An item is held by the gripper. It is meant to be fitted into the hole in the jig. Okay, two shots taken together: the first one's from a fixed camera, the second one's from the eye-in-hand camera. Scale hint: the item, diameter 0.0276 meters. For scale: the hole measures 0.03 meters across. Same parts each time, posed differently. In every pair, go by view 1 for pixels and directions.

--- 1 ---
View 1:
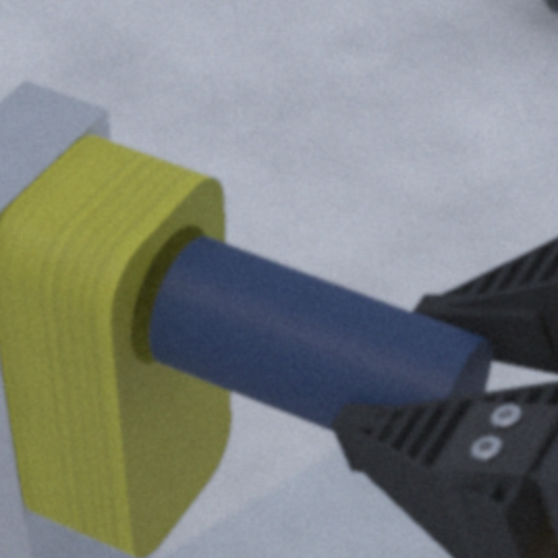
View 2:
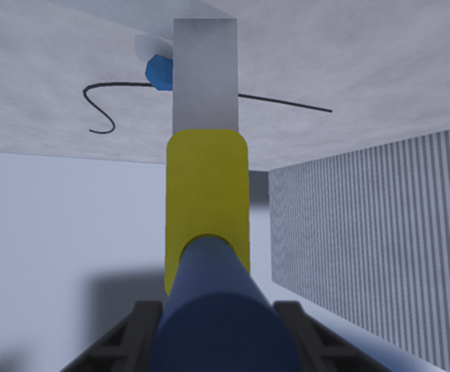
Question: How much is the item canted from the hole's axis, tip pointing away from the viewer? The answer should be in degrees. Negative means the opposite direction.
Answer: 0
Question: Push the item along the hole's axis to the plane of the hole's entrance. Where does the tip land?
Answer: (171, 294)
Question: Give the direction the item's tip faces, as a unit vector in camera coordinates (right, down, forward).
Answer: [-0.90, -0.33, 0.27]

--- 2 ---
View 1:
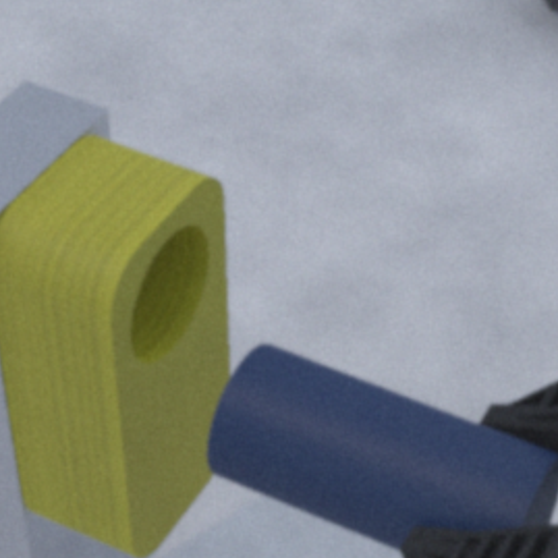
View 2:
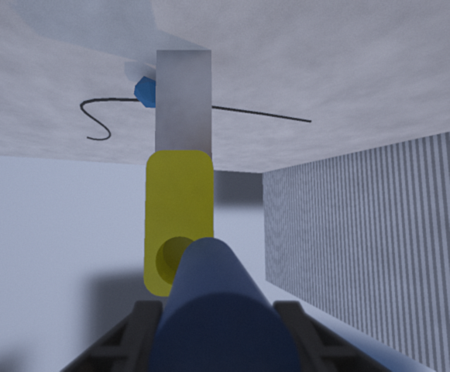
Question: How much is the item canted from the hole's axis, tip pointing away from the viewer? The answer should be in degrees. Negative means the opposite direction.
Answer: 0
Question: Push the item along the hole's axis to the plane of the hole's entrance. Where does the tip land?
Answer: (127, 363)
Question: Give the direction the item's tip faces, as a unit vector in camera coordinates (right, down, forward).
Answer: [-0.90, -0.33, 0.27]
